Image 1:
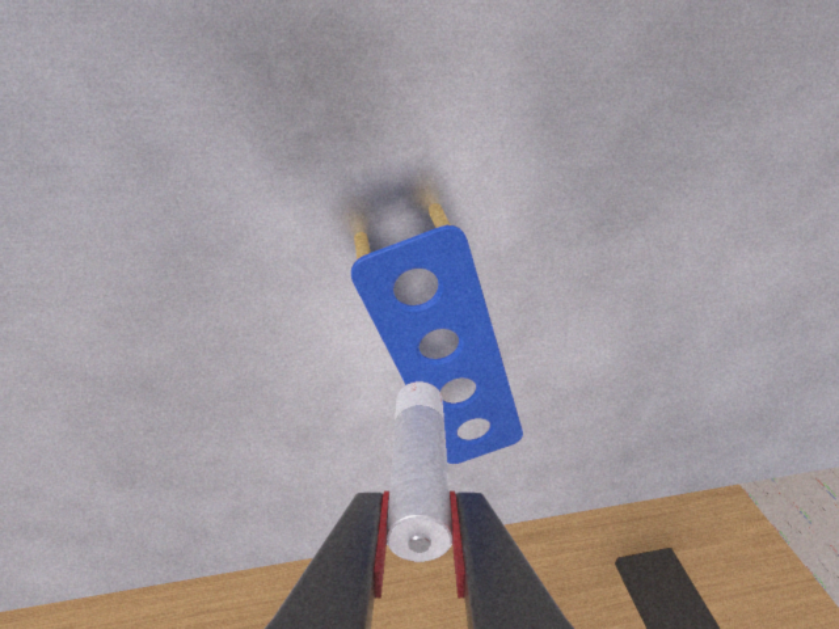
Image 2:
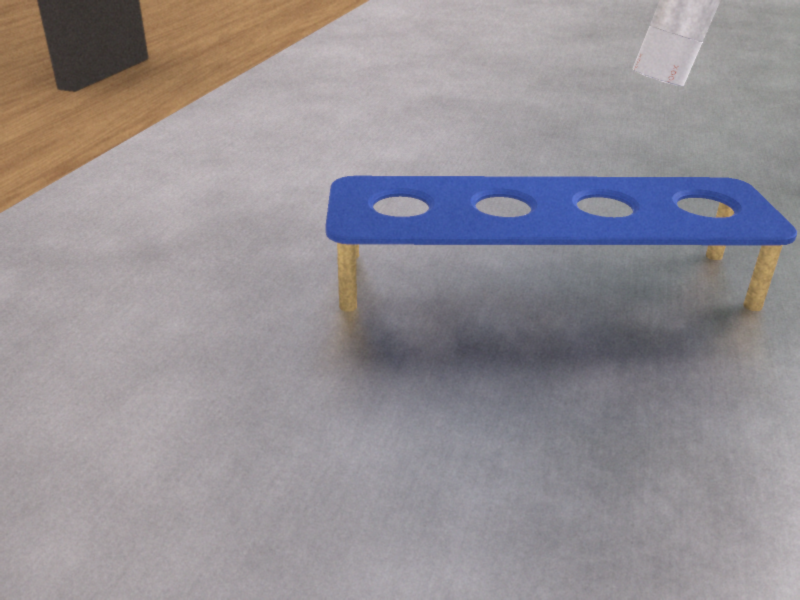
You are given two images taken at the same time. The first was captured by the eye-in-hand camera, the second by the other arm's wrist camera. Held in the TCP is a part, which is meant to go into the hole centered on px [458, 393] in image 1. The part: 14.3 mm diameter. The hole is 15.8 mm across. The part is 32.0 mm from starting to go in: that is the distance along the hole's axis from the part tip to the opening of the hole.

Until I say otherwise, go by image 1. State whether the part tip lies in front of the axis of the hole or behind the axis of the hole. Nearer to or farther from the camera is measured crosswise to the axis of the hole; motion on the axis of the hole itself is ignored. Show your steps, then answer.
Image 1: tip at (419, 400), hole at (458, 393)
Image 2: tip at (657, 78), hole at (503, 202)
Let g be the gap along the axis, d the offset away from image 1's camera, and s the offset to the right in image 1
s ≈ -14.2 mm
In image 1 it looks -1.6 mm out along the axis: 0.76 g + 0.65 d + 0.03 s = -1.6
In image 2 it looks 37.9 mm across the axis (right is positive): -1.0 d + 0.09 s = 37.9
Solving: g = 32.0 mm, d = -39.2 mm
Answer: in front
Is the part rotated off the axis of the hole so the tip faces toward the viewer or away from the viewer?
away
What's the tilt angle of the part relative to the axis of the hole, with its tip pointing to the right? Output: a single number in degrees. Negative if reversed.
7
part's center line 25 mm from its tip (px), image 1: (419, 457)
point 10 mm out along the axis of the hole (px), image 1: (464, 411)
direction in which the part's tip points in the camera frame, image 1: [0.00, -0.43, 0.90]
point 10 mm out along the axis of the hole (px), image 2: (507, 168)
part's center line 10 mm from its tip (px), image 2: (673, 40)
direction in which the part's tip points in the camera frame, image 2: [-0.27, 0.86, 0.43]
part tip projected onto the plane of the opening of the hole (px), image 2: (635, 187)
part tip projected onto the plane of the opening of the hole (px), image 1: (404, 335)
